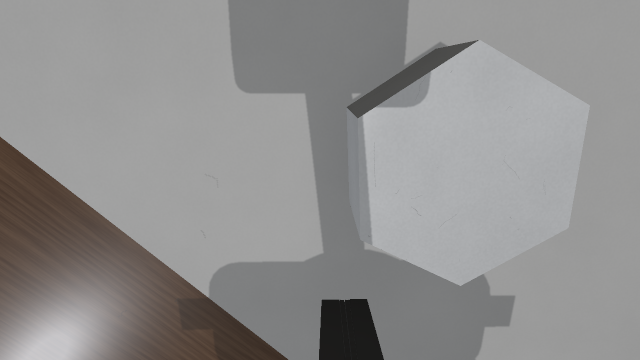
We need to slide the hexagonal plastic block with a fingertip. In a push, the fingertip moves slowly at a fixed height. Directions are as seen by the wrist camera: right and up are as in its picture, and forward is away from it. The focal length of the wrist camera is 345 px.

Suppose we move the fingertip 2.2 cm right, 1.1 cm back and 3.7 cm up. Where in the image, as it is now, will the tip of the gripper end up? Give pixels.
(415, 215)

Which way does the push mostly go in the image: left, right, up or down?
up

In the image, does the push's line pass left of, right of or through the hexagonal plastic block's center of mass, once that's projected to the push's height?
Through it

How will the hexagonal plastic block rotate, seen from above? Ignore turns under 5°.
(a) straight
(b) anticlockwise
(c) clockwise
a
